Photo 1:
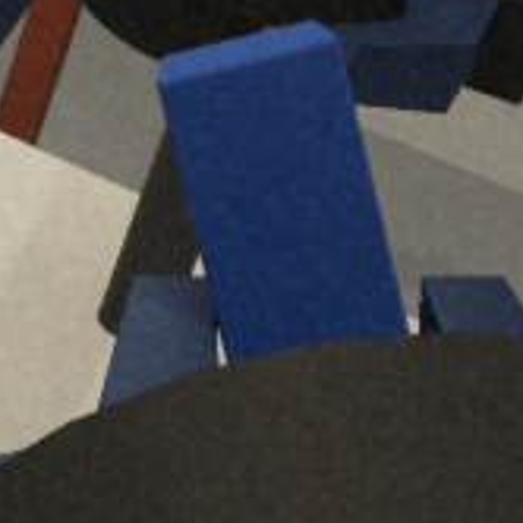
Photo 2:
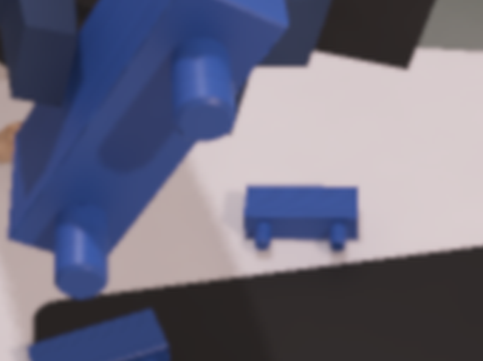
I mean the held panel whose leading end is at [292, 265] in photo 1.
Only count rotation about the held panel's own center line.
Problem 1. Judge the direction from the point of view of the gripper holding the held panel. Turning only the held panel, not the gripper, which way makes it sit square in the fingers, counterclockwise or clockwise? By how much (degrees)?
14 degrees clockwise

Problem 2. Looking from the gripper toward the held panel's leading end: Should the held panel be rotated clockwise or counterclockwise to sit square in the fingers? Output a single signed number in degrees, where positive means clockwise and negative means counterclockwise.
14

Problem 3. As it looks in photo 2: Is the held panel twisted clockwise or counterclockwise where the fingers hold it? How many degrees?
14 degrees clockwise
